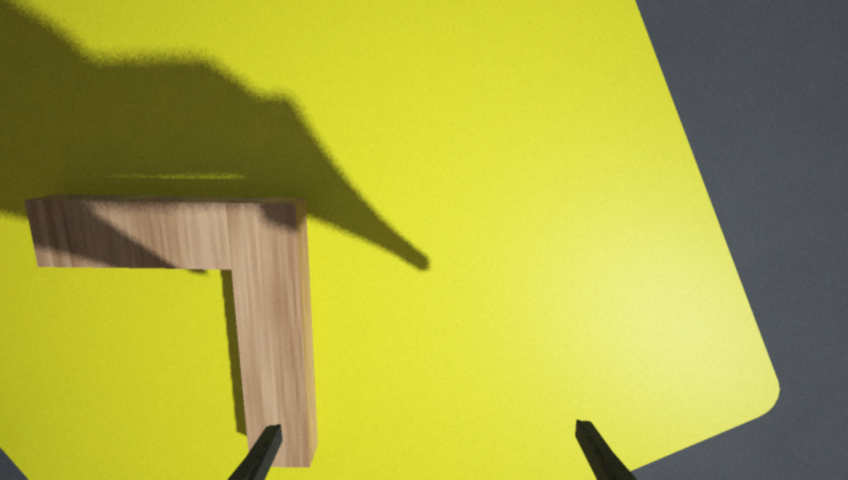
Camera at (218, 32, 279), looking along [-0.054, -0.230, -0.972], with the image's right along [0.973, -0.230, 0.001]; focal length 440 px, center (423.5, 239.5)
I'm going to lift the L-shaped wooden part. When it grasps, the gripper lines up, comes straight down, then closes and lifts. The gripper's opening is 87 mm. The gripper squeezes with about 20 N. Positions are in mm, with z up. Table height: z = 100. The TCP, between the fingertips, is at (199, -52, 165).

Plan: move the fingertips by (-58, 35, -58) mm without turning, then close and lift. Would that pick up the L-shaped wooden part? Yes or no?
Yes

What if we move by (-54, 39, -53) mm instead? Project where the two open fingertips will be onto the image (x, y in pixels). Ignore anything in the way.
(165, 288) and (382, 284)

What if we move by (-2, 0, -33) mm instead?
(305, 374) and (540, 370)
